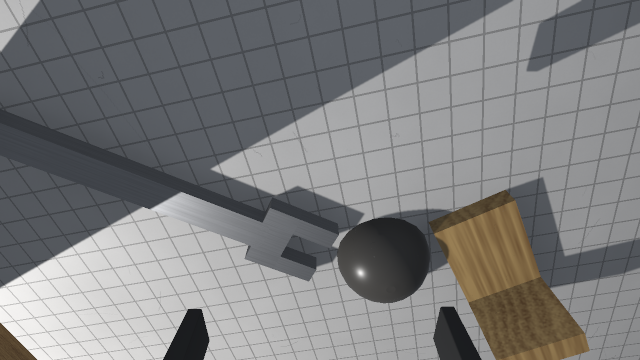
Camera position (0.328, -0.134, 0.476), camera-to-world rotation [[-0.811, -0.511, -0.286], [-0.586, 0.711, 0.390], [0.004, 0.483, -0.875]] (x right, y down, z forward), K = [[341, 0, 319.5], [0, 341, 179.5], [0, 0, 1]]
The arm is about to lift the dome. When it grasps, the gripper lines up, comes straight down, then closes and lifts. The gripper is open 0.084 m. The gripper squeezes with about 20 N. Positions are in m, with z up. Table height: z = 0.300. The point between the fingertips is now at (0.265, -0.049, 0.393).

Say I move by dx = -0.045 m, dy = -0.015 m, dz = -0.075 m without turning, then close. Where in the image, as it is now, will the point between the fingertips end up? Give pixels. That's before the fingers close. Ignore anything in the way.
(398, 230)

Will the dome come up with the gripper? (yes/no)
no

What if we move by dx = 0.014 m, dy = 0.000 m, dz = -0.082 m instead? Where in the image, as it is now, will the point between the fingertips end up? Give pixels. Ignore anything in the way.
(300, 190)

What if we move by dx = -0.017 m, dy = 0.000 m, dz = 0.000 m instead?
(358, 342)

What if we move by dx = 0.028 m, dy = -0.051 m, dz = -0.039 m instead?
(338, 135)

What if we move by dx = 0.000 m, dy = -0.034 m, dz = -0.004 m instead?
(380, 260)
